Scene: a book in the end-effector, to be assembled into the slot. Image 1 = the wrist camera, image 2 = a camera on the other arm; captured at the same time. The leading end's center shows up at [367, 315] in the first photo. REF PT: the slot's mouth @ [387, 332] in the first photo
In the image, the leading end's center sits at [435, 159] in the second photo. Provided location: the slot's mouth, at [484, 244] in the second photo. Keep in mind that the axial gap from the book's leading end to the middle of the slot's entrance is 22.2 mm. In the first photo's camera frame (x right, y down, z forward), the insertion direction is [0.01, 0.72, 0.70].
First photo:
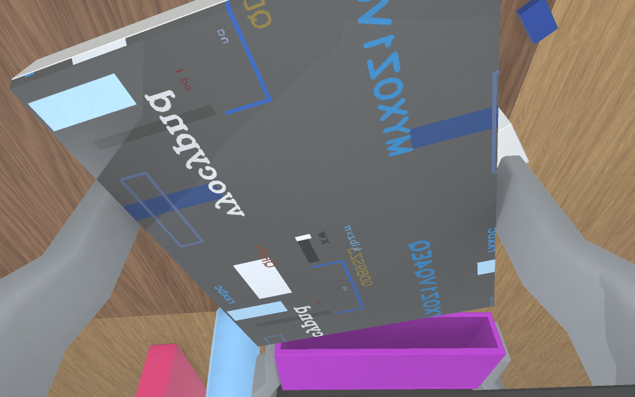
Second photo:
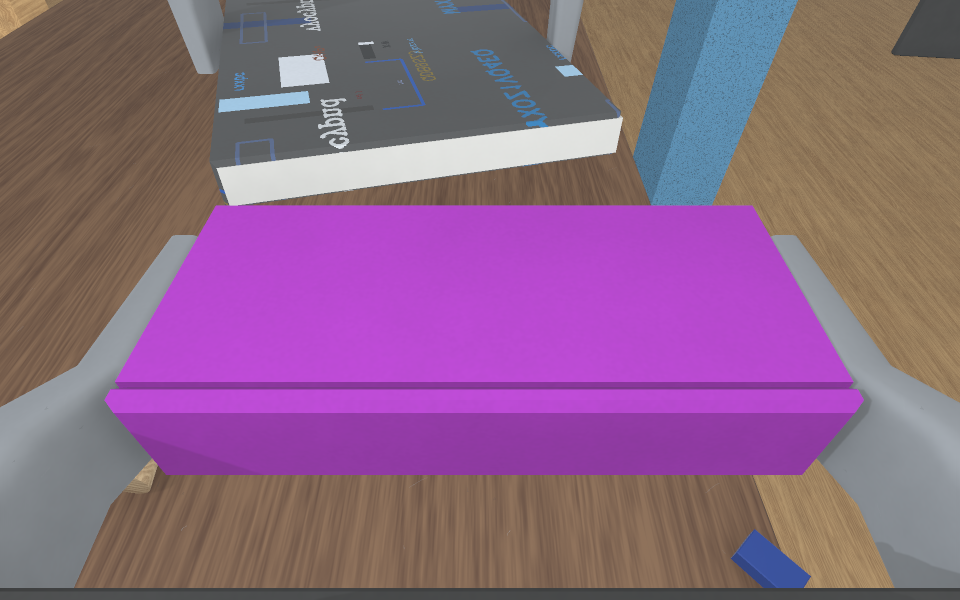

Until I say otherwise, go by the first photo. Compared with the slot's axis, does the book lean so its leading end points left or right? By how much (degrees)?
right, 16.3 degrees
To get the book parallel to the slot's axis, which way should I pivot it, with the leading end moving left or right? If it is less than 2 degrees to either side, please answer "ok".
left
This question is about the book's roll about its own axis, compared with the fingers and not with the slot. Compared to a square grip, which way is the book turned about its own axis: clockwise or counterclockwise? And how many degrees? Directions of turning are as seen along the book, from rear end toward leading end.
clockwise, 0.2 degrees
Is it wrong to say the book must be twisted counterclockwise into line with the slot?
Yes
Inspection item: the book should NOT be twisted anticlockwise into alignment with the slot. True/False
True
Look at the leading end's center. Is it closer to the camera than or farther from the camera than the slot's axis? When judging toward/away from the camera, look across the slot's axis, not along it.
closer
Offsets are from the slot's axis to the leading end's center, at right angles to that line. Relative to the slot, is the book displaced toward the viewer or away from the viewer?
Toward the viewer
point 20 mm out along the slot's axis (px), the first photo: [393, 308]
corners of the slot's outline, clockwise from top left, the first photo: [282, 318], [487, 316], [498, 347], [280, 349]
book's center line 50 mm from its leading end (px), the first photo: [328, 227]
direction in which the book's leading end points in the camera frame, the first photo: [0.30, 0.69, 0.65]
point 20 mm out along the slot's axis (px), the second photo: [484, 182]
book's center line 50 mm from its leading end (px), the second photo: [392, 66]
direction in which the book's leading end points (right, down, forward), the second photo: [0.29, 0.67, -0.69]
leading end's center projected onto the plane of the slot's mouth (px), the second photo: [427, 226]
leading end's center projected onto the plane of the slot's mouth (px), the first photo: [363, 342]
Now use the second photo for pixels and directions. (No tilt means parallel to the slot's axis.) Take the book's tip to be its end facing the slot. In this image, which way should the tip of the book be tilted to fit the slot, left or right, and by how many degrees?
Left, 16.7 degrees
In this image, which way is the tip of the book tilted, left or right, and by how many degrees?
Right, 16.7 degrees
